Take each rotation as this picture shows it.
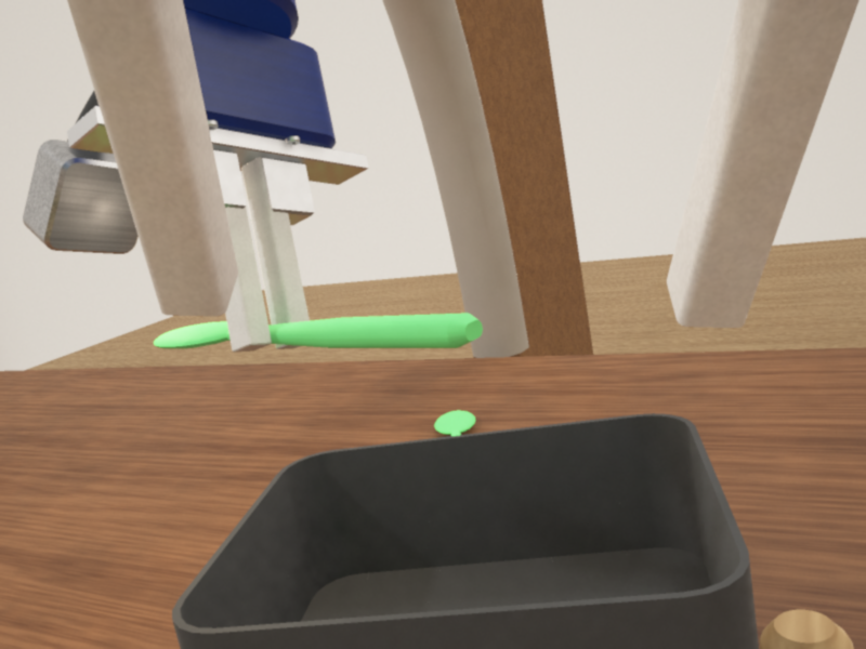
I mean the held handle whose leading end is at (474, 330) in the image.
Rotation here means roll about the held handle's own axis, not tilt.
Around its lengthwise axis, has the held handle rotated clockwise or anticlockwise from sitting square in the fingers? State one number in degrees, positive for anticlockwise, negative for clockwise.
15

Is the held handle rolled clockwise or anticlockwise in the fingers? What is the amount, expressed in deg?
anticlockwise, 15°
